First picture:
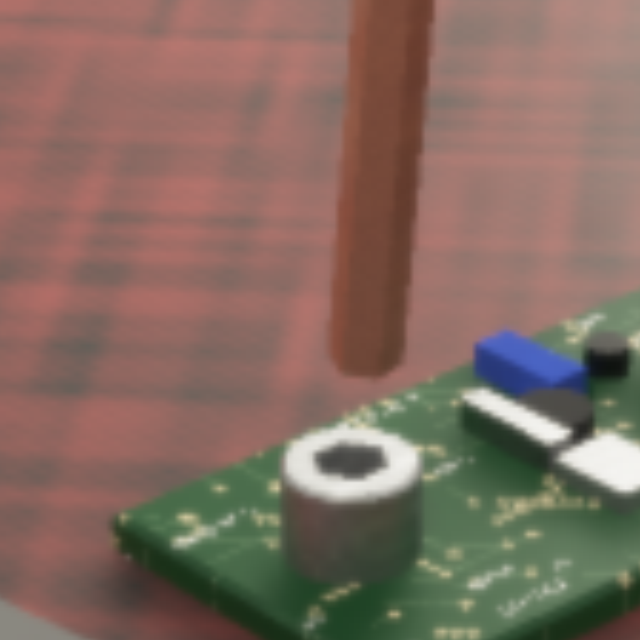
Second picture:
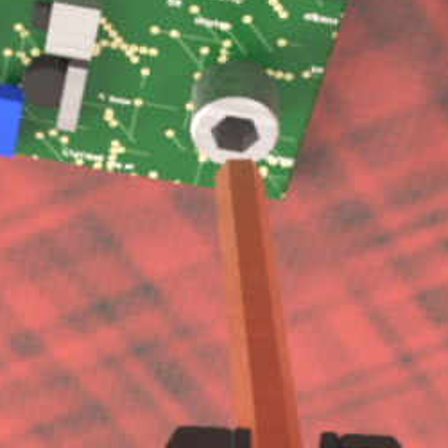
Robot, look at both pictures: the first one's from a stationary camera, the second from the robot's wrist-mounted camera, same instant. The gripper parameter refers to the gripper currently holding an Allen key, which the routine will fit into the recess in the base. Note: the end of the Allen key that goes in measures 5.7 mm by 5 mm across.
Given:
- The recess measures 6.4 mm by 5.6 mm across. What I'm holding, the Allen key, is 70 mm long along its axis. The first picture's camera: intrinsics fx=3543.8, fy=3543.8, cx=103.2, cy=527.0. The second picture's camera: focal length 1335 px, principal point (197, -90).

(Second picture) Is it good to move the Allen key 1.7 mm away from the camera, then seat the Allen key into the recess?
Not yet. Swing the Allen key's tail end 4 deg left and 8 deg away from the camera, pivoting on its tip. Roll it 9 deg clockwise, as seen from its tail end. Then make that move, and guide it straight in.
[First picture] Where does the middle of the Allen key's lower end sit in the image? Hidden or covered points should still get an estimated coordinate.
(365, 361)
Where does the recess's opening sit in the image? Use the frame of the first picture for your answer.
(350, 460)
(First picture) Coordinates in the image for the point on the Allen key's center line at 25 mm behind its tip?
(387, 74)
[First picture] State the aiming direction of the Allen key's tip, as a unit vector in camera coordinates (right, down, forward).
[-0.02, 0.78, 0.62]
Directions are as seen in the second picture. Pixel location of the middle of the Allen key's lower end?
(238, 174)
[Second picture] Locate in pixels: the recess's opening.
(235, 134)
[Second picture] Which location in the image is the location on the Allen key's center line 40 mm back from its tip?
(268, 429)
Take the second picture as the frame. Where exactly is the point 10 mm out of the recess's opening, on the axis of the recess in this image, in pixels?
(234, 189)
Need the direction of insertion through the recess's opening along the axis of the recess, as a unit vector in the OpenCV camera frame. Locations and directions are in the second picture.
[0.03, -0.51, 0.86]
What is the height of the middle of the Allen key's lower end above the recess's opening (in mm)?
9.3 mm
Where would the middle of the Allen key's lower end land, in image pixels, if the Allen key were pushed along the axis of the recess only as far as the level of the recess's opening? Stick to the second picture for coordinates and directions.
(238, 123)
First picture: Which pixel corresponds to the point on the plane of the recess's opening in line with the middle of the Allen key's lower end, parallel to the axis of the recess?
(365, 469)
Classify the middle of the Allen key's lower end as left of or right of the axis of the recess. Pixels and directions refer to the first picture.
Right
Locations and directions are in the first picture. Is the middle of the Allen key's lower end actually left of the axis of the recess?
No
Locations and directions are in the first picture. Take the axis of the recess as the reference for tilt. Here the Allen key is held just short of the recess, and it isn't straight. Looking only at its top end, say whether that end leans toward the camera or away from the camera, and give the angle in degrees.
Toward the camera, 8°
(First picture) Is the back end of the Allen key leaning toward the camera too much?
Yes
